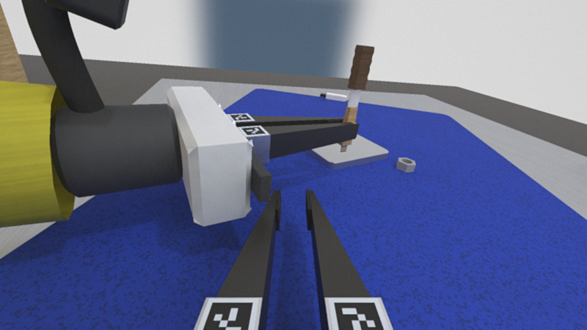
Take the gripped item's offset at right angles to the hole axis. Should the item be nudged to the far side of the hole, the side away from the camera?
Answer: Yes

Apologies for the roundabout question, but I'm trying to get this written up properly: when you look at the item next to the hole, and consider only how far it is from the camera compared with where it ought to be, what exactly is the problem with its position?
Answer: It's too close to the camera

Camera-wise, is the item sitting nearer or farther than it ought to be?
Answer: nearer
